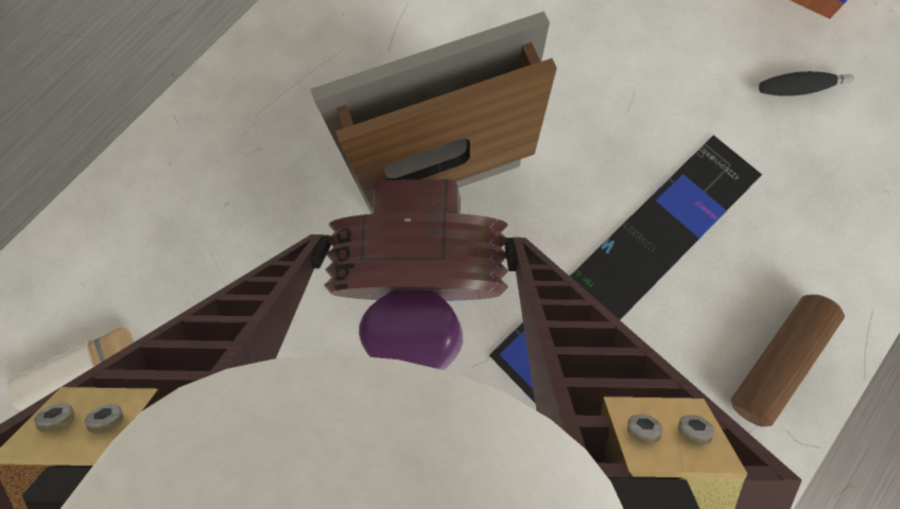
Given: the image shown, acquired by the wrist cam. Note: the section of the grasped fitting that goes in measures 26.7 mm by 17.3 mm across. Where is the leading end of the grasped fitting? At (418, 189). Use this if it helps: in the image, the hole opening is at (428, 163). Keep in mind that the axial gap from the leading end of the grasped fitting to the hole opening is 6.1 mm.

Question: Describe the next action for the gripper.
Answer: Tilt the grasped fitting's tail end 21.0° right, pivoting on its tip. Twist it 2.7° clockwise, as seen from its tail end. Move the grasped fitting 6.0 mm right and 2.5 mm towards the camera. Then guide it straight in.
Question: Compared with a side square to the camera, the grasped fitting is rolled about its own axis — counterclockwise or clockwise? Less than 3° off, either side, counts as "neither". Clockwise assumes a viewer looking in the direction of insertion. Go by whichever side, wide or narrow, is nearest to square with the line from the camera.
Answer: Counterclockwise
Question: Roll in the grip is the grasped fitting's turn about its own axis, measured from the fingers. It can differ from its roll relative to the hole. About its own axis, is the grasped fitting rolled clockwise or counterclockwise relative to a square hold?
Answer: Counterclockwise
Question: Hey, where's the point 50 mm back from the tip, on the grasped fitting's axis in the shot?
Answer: (413, 343)
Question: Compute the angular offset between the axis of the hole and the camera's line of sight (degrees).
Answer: 65.3°
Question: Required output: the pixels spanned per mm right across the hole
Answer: 3.1
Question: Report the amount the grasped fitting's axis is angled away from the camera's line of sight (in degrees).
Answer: 68.7°
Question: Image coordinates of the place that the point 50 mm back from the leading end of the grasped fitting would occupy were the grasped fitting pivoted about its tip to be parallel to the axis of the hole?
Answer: (472, 333)
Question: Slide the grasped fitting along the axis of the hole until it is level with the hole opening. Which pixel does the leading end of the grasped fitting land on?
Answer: (412, 173)
